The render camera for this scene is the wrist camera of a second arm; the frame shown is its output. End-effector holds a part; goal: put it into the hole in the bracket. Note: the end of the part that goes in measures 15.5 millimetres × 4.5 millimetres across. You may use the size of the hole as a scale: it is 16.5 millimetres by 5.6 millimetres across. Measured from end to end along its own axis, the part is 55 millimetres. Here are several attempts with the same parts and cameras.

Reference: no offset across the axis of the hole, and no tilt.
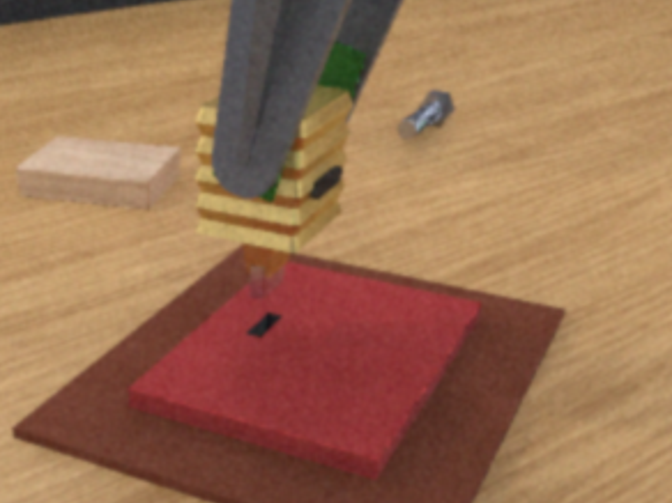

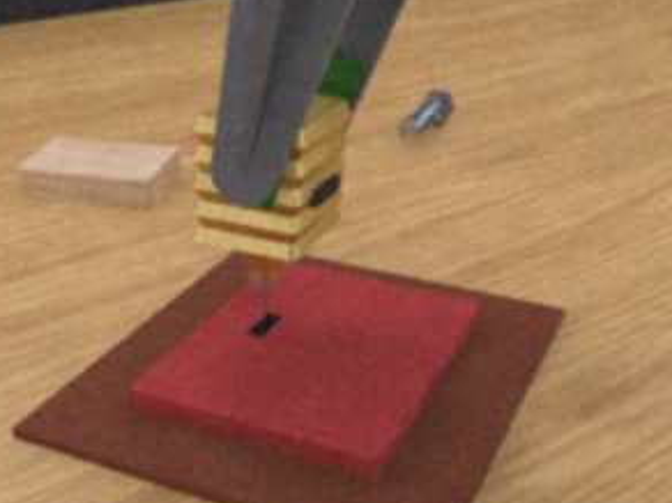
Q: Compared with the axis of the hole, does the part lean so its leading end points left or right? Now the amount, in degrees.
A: 0°
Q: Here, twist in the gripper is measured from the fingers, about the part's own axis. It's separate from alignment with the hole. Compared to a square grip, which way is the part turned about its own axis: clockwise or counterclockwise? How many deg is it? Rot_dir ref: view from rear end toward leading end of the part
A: 0°

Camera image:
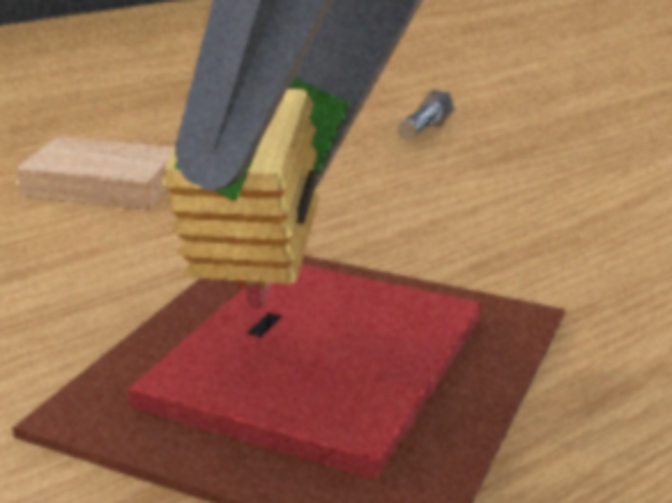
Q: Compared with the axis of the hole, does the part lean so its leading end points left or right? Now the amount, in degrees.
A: right, 8°
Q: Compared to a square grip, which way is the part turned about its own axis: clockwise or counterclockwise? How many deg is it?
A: counterclockwise, 11°

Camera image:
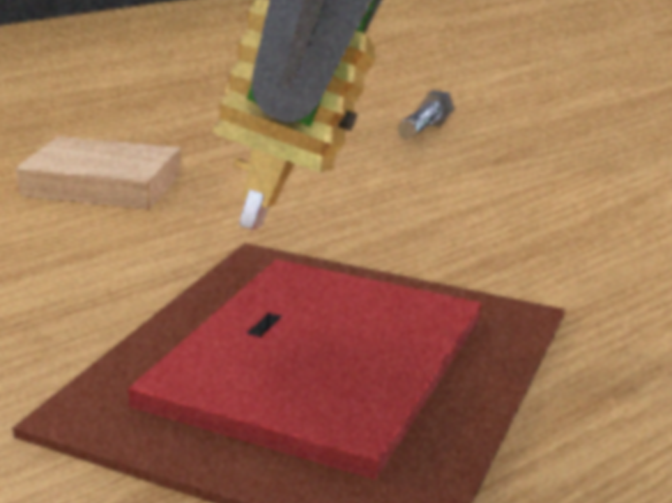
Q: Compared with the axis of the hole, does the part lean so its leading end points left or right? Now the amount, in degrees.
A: left, 17°
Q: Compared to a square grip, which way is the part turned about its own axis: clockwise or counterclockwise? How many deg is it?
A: clockwise, 2°

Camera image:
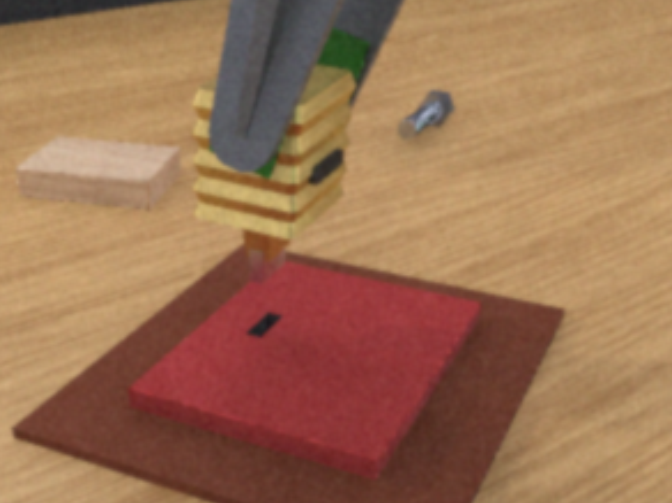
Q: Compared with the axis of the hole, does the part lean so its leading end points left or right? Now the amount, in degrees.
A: 0°
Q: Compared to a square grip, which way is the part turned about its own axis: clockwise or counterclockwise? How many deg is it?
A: clockwise, 2°

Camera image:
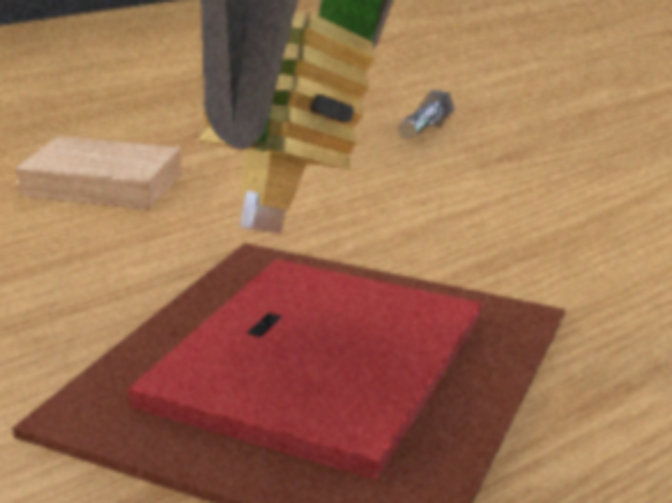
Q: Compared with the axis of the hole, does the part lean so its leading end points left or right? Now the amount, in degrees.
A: left, 9°
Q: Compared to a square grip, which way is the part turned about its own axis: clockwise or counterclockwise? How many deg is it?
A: counterclockwise, 4°

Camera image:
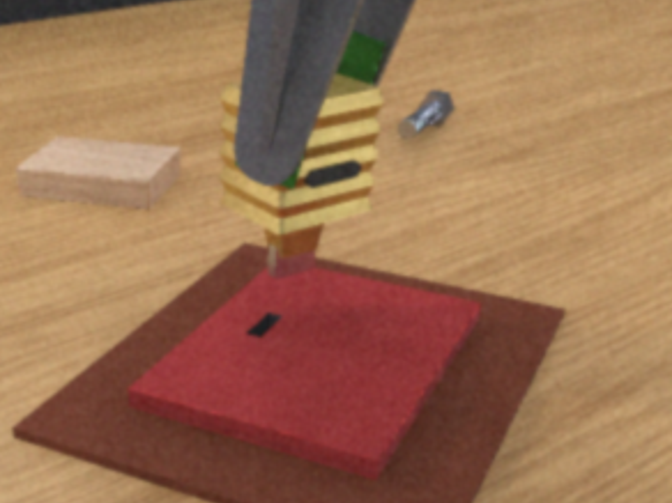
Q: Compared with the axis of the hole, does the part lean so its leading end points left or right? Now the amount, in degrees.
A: right, 1°
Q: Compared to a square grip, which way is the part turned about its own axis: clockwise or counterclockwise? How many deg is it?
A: clockwise, 29°

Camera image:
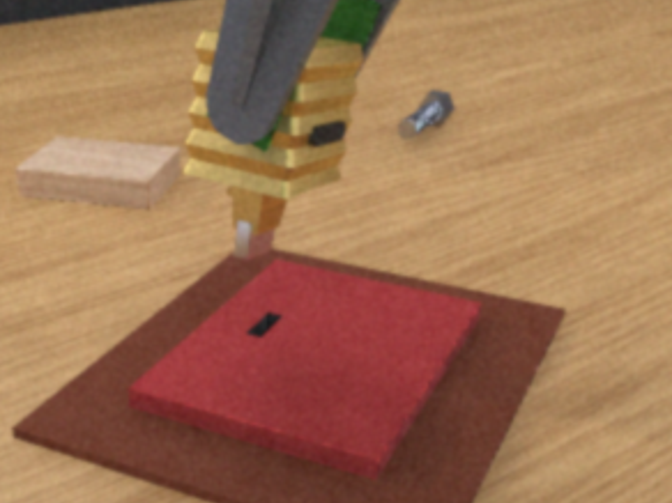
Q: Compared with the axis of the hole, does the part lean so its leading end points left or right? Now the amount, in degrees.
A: left, 6°
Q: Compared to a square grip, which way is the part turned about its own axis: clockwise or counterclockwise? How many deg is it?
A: 0°
